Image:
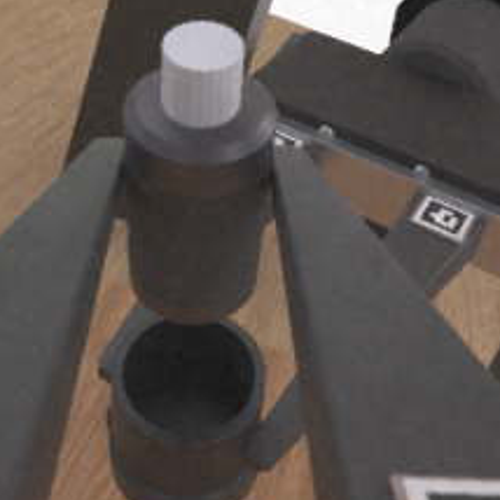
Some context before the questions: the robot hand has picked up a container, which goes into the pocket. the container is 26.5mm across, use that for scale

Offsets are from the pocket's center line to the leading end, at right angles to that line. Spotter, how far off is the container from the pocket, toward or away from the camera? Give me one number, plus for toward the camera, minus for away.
-5 mm
